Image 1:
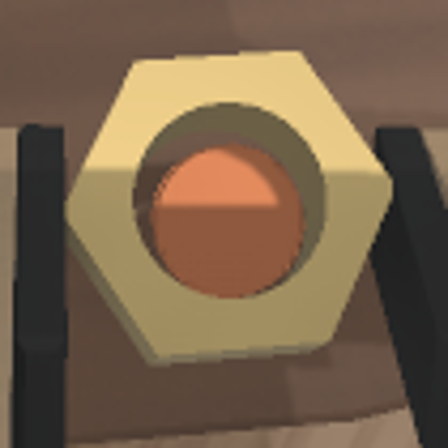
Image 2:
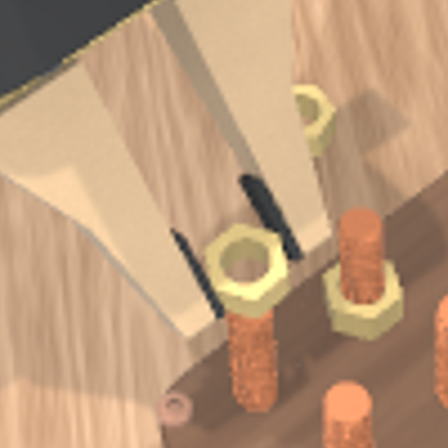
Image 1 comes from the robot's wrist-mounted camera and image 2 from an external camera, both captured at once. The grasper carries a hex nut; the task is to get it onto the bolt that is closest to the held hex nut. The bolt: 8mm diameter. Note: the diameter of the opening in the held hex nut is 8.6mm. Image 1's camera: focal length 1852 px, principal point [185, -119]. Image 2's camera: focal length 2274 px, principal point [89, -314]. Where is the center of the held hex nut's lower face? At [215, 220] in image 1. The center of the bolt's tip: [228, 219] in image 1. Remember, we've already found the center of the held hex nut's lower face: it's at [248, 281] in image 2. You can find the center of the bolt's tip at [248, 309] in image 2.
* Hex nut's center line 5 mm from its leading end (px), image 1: [226, 204]
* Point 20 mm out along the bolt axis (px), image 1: [230, 199]
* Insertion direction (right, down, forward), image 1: [0.02, 0.22, 0.98]
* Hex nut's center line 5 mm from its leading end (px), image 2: [246, 266]
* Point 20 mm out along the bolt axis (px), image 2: [242, 237]
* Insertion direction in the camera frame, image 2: [0.10, 0.77, 0.63]
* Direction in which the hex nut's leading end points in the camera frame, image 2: [0.12, 0.68, 0.72]
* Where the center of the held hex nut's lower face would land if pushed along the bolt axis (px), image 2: [250, 306]
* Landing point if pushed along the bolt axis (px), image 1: [215, 225]
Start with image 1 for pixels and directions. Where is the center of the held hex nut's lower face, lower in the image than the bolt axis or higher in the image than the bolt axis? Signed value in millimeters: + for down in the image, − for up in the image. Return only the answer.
+0.3
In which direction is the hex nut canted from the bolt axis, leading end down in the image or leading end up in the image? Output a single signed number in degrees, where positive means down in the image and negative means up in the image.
+5
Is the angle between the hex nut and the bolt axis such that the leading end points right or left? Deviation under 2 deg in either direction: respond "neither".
Left
